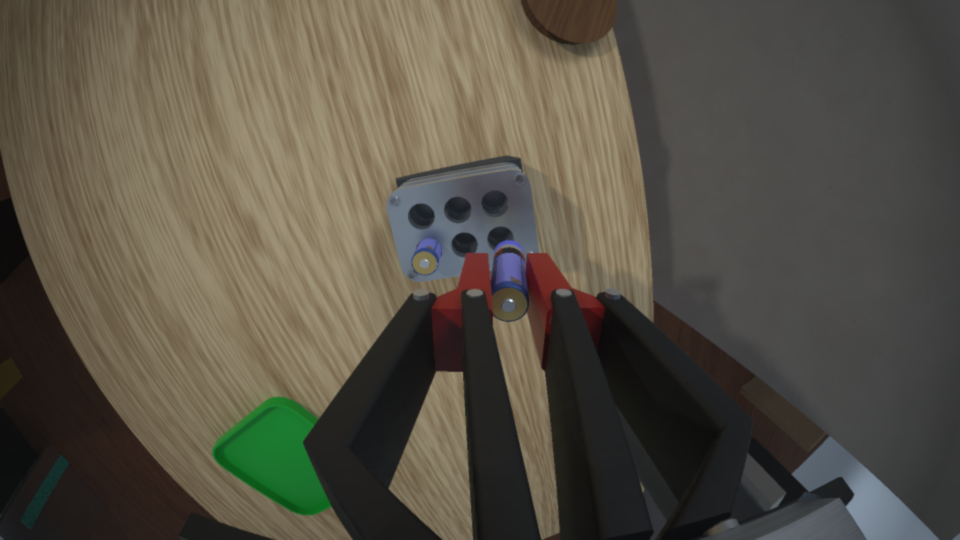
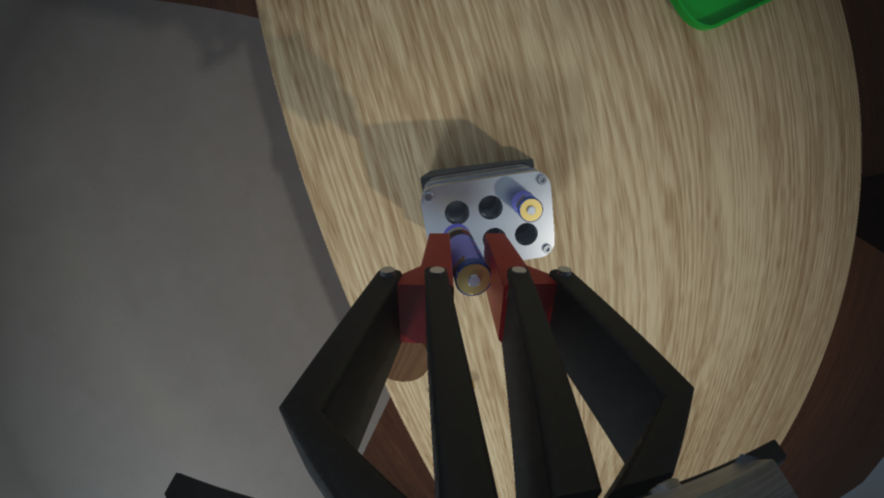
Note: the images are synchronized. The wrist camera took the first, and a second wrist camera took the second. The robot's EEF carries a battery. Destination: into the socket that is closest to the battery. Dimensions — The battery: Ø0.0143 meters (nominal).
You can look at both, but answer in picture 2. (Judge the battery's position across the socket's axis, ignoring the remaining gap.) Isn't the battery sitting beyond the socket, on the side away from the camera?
Yes

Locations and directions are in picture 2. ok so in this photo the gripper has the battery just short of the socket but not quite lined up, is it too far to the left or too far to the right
too far to the left

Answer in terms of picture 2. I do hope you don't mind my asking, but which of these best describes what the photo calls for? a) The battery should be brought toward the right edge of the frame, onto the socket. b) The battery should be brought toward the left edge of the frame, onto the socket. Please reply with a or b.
a

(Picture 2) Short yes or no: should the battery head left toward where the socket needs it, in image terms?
No

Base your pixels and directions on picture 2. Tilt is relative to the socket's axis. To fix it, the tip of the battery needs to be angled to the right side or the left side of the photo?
It needs to be angled to the right side.

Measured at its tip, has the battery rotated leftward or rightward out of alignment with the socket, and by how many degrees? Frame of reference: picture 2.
Leftward, 5°
